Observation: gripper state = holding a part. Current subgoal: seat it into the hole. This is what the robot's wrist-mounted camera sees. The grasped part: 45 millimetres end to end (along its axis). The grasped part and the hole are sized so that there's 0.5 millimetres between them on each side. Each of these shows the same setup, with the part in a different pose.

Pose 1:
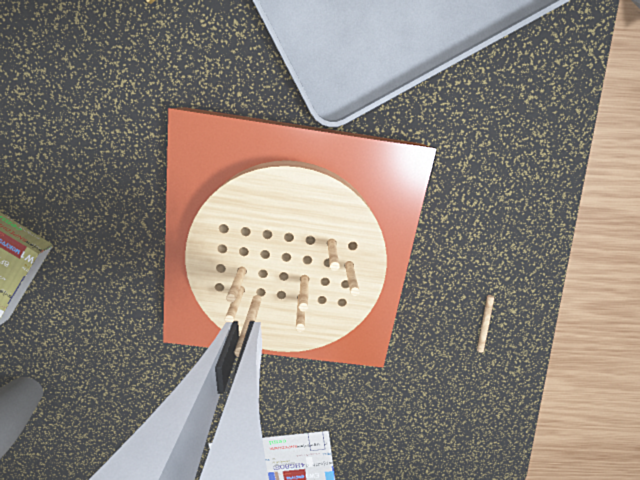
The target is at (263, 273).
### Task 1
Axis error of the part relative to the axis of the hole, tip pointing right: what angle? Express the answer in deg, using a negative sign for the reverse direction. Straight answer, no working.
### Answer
+1

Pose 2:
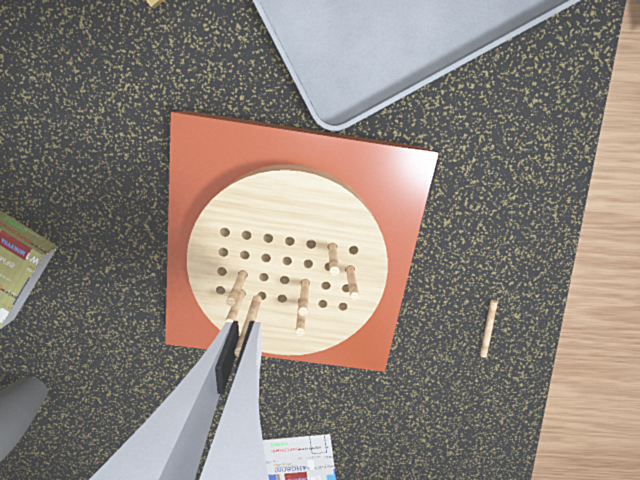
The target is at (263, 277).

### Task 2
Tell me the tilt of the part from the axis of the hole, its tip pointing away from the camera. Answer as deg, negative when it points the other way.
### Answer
0

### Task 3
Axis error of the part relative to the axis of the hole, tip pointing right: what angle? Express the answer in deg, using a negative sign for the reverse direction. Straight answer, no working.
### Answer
0

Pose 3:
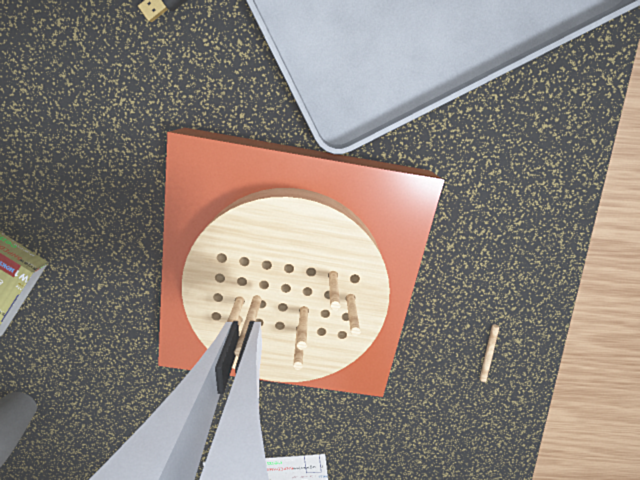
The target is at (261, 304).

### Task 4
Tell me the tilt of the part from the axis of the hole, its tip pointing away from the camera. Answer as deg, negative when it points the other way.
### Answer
+1

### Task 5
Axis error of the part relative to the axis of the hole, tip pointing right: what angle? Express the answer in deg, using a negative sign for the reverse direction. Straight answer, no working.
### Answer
0

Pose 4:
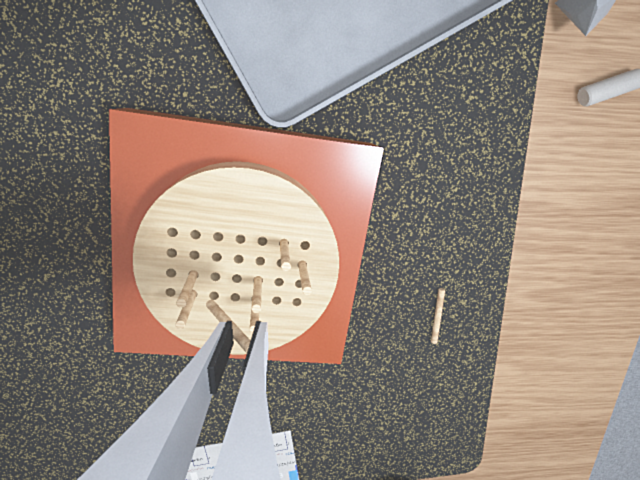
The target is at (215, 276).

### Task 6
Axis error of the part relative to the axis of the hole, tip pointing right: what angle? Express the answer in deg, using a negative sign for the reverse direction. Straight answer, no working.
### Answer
-27

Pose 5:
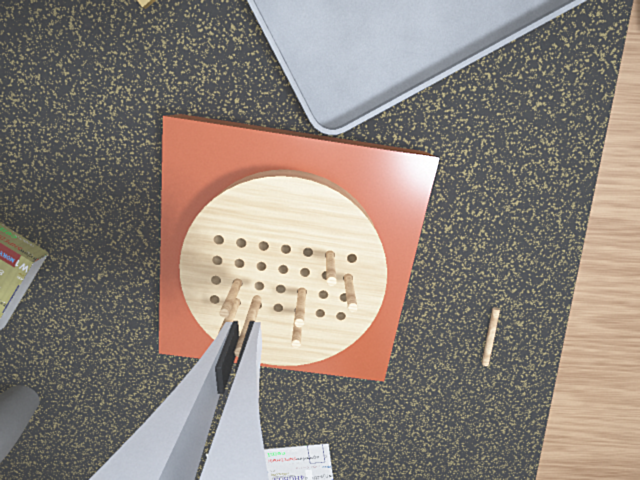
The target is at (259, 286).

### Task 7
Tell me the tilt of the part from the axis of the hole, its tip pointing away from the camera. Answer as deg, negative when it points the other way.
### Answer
0

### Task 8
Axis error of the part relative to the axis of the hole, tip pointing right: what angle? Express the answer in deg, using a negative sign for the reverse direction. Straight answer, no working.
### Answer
0

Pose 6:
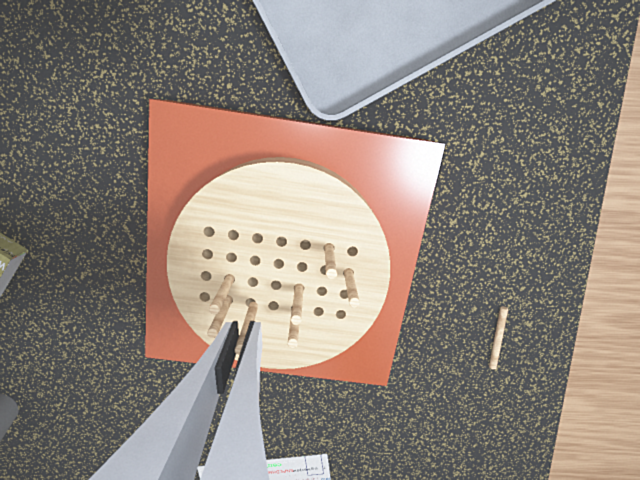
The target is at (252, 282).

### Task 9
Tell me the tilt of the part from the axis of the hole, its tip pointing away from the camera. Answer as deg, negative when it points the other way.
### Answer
+5

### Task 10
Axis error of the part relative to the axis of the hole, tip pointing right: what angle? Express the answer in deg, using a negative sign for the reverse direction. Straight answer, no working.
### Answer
0

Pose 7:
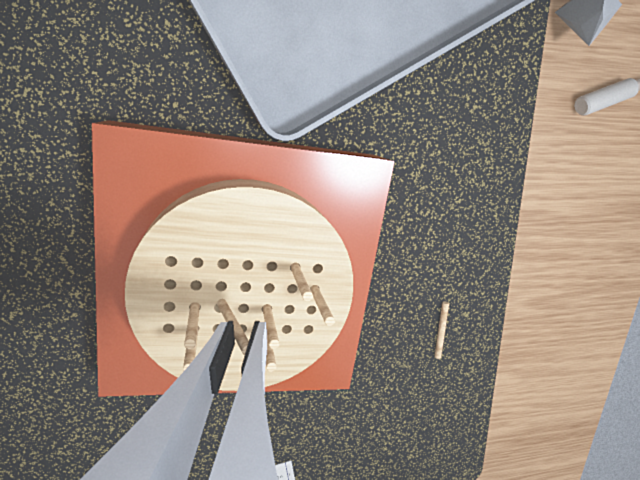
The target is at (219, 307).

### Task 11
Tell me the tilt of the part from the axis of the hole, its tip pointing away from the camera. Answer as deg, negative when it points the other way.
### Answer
+1

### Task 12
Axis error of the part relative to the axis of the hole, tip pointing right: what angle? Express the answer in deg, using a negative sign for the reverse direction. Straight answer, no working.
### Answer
-13

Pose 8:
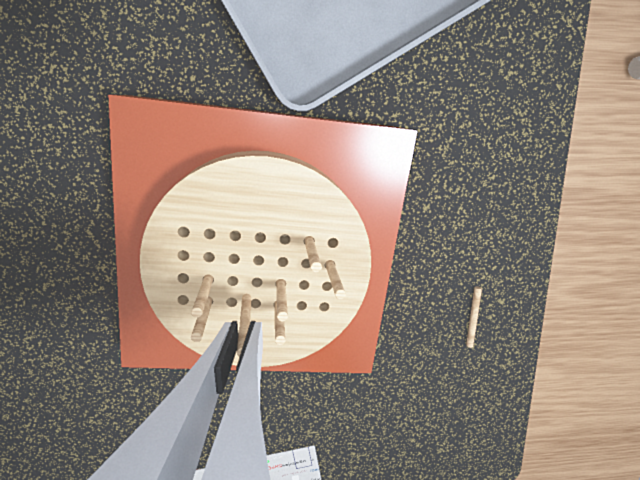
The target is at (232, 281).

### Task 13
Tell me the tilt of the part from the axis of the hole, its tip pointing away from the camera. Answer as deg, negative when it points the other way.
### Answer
-1

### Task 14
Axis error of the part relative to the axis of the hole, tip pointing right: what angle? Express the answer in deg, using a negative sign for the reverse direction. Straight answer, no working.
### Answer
-1
